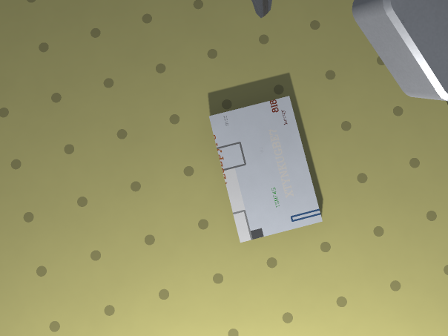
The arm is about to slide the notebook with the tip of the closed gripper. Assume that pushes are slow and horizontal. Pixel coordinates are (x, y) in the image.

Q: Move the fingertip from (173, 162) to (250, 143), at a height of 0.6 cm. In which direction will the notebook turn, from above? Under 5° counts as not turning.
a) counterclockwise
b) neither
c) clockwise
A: c
